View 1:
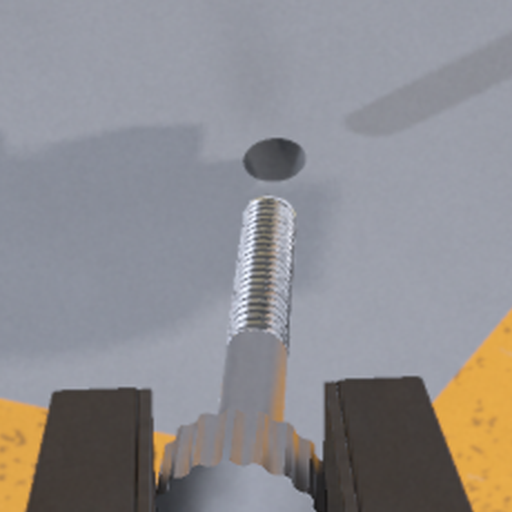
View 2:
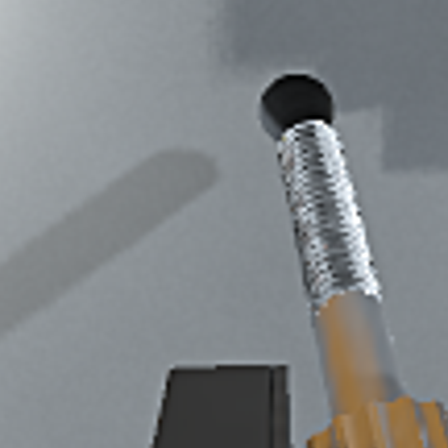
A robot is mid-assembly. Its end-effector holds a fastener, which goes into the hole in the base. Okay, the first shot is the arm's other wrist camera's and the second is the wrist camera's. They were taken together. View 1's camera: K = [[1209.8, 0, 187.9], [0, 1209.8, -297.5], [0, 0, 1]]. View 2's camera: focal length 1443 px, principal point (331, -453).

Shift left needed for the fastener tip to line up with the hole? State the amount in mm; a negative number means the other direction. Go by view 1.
-1
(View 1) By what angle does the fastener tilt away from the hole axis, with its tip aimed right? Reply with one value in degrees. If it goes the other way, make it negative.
7
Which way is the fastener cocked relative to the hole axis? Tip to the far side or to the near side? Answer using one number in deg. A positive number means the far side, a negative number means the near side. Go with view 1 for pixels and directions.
16
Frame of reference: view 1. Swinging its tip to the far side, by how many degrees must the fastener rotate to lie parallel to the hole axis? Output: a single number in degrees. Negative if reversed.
-16
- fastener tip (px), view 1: (270, 216)
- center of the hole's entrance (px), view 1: (274, 160)
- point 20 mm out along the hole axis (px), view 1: (292, 320)
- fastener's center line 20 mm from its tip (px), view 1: (256, 354)
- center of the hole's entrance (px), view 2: (296, 110)
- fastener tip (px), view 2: (308, 146)
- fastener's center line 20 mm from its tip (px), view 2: (348, 319)
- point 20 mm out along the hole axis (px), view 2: (294, 215)
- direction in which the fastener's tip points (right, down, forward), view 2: [-0.17, -0.30, 0.94]
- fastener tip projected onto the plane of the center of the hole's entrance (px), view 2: (308, 110)
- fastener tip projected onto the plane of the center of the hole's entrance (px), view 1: (264, 160)
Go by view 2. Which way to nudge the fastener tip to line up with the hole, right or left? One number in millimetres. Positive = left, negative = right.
1
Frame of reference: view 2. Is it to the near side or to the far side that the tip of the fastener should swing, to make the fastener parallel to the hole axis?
far side
